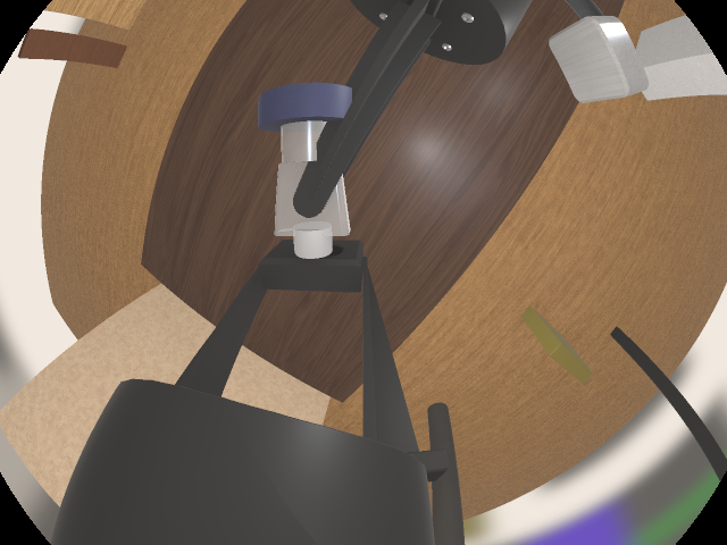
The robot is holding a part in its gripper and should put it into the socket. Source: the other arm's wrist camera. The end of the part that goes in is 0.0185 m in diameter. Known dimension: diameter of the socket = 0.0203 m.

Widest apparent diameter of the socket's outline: 39 px
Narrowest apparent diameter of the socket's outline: 13 px
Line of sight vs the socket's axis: 71 degrees
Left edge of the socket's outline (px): (303, 251)
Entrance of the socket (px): (322, 250)
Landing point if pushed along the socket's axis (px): (313, 254)
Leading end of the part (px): (313, 252)

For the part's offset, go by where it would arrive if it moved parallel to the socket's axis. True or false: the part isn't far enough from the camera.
True

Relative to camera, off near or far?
Near
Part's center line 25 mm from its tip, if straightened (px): (311, 200)

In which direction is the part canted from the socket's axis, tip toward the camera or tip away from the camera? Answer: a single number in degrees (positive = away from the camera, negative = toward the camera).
0
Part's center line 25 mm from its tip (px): (311, 200)
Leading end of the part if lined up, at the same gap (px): (322, 247)
